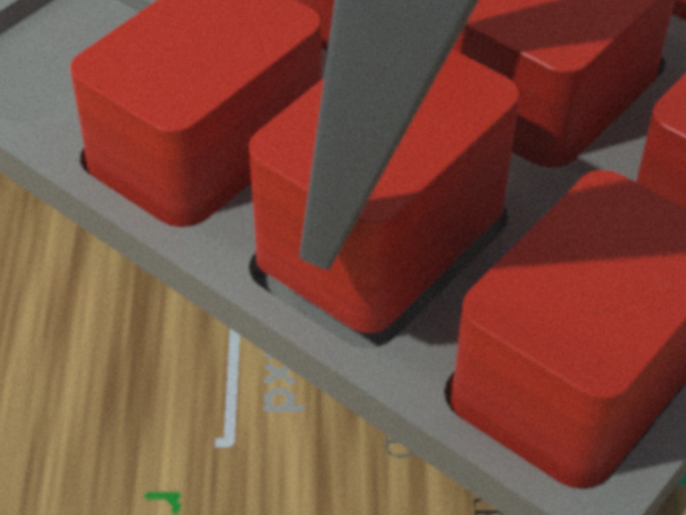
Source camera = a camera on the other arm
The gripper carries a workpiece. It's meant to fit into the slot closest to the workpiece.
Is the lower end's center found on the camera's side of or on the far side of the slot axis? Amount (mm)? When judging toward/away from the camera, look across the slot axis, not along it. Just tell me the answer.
camera's side, 0.3 mm

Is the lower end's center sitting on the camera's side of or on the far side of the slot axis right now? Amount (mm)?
camera's side, 0.3 mm

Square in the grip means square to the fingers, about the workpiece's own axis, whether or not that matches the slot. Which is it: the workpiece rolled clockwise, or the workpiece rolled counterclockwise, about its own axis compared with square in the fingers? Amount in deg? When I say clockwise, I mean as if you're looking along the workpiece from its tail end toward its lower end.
clockwise, 19°
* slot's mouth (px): (380, 240)
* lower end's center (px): (382, 230)
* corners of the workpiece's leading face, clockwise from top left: (245, 260), (390, 133), (514, 202), (372, 342)
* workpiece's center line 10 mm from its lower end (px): (383, 190)
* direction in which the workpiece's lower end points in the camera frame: [0.00, 0.65, 0.76]
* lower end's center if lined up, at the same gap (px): (381, 229)
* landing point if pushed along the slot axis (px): (381, 242)
